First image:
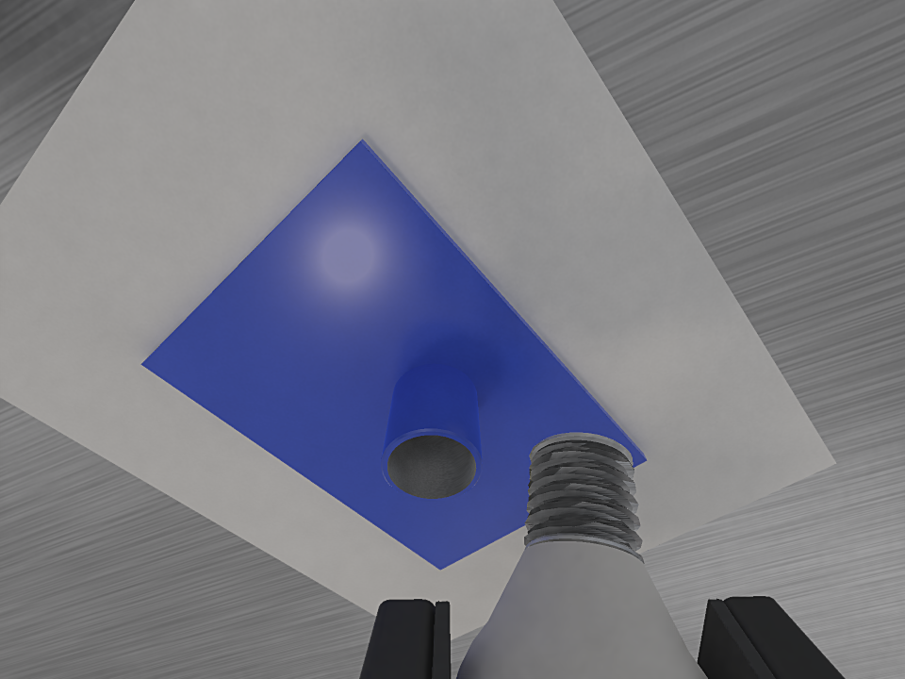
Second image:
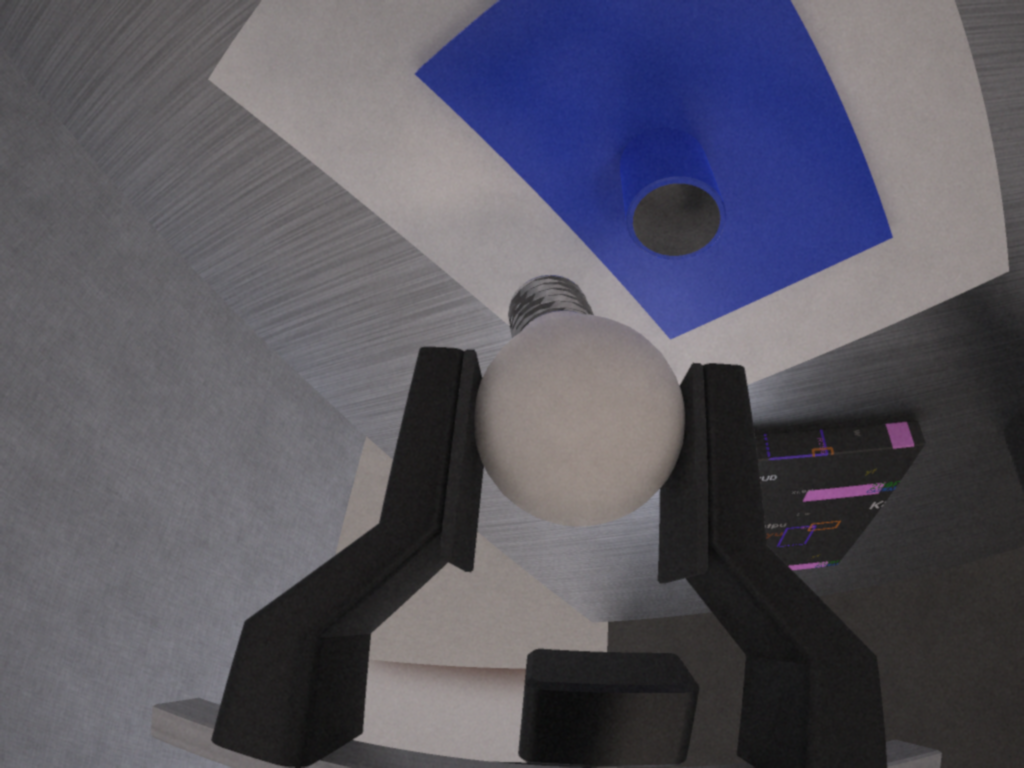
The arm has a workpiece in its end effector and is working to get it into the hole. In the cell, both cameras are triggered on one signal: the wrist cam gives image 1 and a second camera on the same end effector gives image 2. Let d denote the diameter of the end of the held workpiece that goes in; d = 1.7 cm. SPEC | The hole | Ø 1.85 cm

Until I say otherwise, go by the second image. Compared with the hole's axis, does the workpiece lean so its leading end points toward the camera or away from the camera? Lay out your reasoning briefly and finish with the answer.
If it were straight, the workpiece would be seen about 44° from end-on
It's seen about 28° from end-on
Its tail end leans 44 - 28 = 16° toward the camera, so its leading end points away from the camera
=> away
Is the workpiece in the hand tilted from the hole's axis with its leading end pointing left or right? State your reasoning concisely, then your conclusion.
Leading end at (547, 310)
50 mm back along its center line: (596, 482)
If it were straight, that would be at (529, 539)
The difference has a component of 73.9 px right
At about 6.92 px/mm, that's 73.9 / 6.92 = 10.7 mm
Its tail end leans asin(10.7 / 50) = 12° that way, so its leading end points left
=> left
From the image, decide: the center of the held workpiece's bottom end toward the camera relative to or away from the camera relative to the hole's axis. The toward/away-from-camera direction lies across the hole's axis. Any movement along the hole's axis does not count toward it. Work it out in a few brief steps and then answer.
The second image: leading end at (547, 310), hole at (676, 221)
The first image: leading end at (580, 457), hole at (431, 468)
Let g be the gap along the axis, d the offset away from the second image's camera, and s the offset to the right in the second image
s ≈ -27.9 mm
In the second image it looks 12.1 mm out along the axis: 0.58 g + 0.8 d + 0.17 s = 12.1
In the first image it looks -2.8 mm out along the axis: 0.72 g - 0.67 d + 0.15 s = -2.8
Solving: g = 12.8 mm, d = 11.7 mm
=> away
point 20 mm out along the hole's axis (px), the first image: (427, 556)
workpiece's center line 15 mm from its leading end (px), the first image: (581, 549)
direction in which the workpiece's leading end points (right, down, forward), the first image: [0.17, -0.73, 0.66]
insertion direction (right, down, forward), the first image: [0.00, -0.51, 0.86]
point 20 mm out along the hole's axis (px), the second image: (690, 284)
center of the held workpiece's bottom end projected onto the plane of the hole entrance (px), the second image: (550, 270)
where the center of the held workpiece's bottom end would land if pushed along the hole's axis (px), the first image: (564, 408)
